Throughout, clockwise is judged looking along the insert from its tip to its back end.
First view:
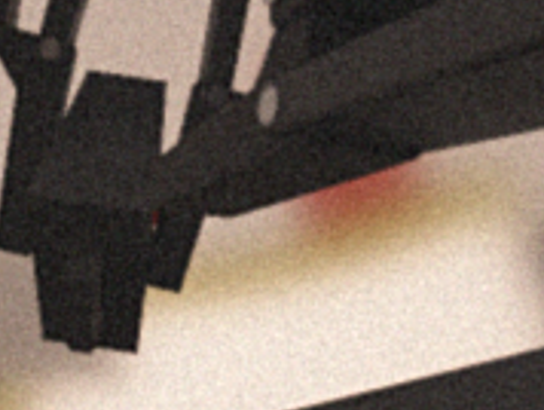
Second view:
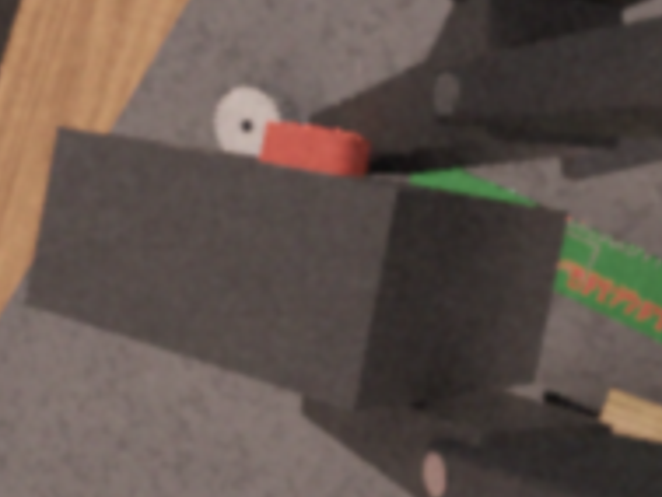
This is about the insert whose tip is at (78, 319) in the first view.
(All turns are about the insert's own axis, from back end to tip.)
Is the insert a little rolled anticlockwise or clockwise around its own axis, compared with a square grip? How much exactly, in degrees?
anticlockwise, 10°
